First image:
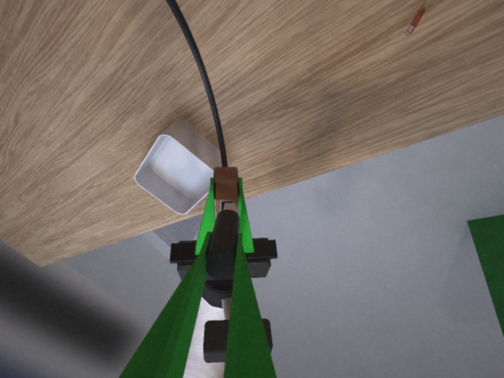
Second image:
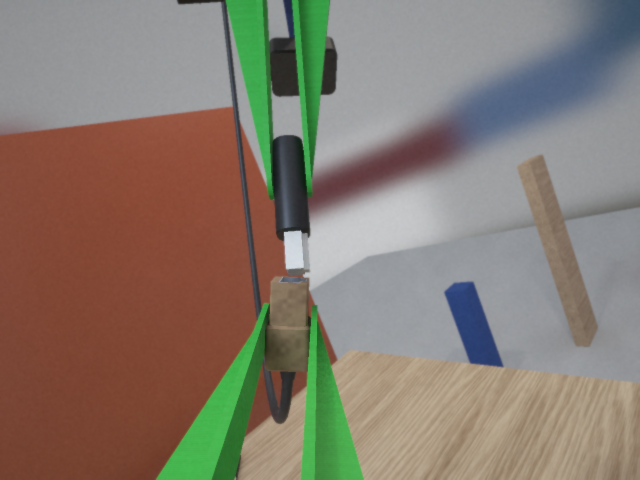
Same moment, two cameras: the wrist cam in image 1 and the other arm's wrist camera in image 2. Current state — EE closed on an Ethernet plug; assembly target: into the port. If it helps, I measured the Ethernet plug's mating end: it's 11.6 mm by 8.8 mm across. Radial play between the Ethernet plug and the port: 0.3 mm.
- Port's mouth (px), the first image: [226, 207]
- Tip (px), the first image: [230, 211]
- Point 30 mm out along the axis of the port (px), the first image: [228, 245]
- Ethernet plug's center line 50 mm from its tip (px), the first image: [221, 255]
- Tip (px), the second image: [296, 272]
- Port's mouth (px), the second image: [290, 279]
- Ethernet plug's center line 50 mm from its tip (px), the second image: [288, 158]
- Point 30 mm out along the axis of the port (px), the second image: [293, 202]
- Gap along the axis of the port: 3.1 mm
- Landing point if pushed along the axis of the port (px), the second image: [295, 279]
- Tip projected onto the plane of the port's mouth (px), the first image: [229, 207]
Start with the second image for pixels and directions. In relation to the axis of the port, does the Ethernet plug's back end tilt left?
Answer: Yes
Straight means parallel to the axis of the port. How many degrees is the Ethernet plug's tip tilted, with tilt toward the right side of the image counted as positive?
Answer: 5°
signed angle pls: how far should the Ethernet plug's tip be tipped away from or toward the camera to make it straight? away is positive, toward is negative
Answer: +21°
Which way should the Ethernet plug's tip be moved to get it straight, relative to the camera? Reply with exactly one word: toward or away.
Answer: away
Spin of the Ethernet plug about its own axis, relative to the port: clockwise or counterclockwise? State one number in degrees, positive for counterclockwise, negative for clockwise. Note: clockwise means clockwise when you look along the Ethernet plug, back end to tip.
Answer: 0
